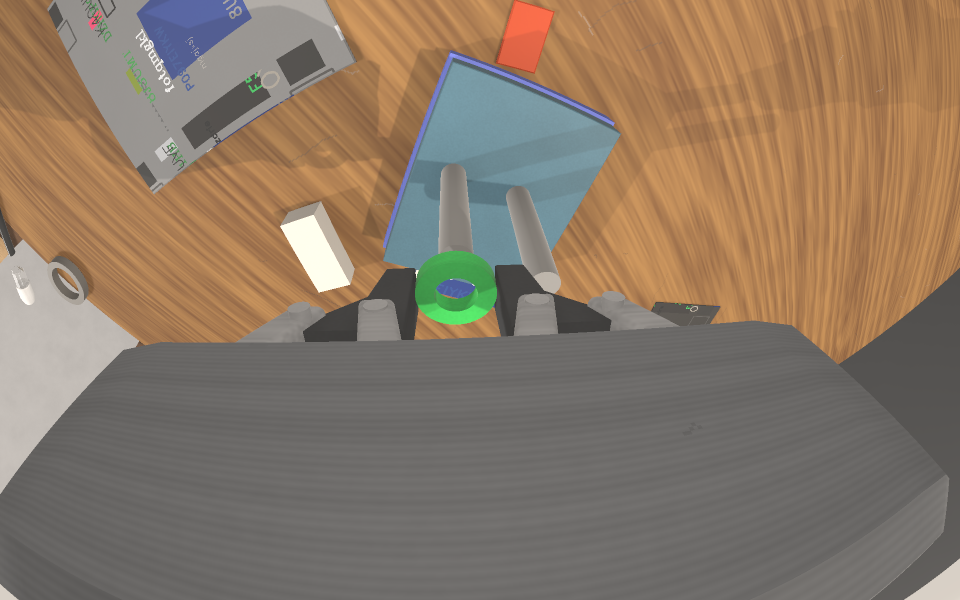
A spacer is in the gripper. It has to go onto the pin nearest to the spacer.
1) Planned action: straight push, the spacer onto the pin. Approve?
Yes. It's lined up and straight, so push it straight on.
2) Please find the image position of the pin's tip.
x=456, y=259
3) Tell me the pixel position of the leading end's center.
x=455, y=282
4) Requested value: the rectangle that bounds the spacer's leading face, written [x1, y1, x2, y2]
[416, 250, 495, 311]
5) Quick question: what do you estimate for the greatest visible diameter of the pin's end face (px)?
36
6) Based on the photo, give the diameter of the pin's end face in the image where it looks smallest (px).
29
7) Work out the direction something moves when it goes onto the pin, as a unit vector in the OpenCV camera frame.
[-0.07, -0.67, 0.74]
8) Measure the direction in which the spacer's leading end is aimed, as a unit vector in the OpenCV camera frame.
[-0.07, -0.67, 0.74]
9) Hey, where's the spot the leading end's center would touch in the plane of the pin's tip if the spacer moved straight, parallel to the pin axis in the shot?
x=454, y=259
